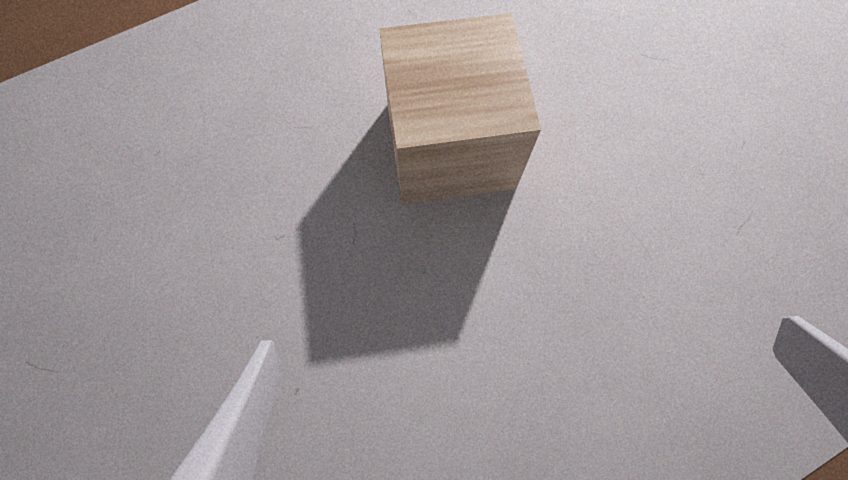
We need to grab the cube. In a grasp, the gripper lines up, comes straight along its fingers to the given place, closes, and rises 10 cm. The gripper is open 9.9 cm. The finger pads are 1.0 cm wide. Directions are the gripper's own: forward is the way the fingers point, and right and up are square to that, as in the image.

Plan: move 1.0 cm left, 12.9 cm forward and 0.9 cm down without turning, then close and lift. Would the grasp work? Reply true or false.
false

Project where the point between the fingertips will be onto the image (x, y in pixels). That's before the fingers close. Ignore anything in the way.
(438, 172)

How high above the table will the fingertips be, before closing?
5.2 cm
